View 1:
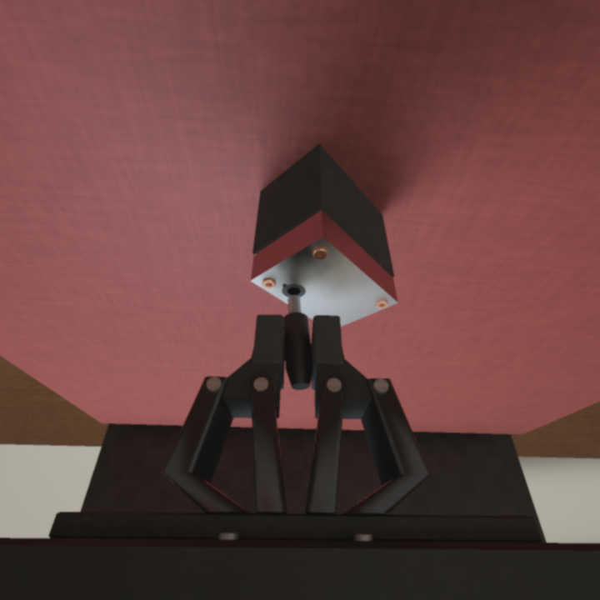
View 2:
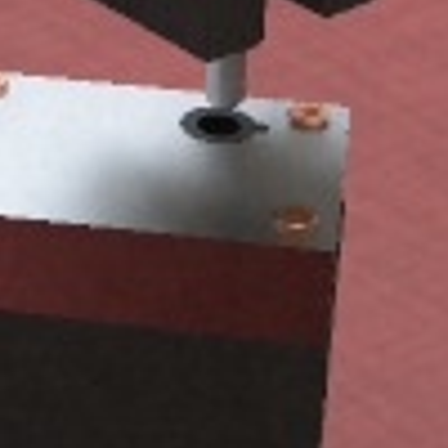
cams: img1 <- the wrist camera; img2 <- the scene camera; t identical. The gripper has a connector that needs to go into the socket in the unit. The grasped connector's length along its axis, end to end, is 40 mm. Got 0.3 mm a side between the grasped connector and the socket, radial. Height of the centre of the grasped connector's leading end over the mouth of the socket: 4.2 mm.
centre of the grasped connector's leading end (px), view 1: (293, 297)
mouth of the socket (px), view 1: (293, 291)
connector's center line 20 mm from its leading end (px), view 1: (297, 338)
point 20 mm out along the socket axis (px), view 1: (292, 330)
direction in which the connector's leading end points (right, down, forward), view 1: [-0.08, -0.81, 0.58]
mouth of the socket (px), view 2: (218, 125)
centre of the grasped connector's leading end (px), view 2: (225, 101)
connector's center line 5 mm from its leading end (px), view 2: (225, 71)
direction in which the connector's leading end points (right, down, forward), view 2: [0.09, 0.85, 0.52]
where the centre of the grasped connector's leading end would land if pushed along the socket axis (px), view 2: (223, 128)
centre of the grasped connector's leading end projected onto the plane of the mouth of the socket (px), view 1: (293, 289)
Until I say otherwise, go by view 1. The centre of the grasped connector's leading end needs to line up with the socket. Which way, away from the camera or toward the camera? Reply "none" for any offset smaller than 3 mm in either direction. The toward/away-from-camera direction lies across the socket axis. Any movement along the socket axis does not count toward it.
none
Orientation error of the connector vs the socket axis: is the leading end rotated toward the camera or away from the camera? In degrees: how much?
1° away
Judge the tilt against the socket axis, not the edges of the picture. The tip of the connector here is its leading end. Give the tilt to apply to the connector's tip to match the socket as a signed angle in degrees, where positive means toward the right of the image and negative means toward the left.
+5°
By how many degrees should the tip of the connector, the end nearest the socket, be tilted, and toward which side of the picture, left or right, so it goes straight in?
5° to the right
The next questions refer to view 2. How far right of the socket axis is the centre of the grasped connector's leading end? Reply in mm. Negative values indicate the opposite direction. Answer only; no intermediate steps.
0.6
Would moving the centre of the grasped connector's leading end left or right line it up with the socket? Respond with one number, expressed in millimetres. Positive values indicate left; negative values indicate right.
0.6
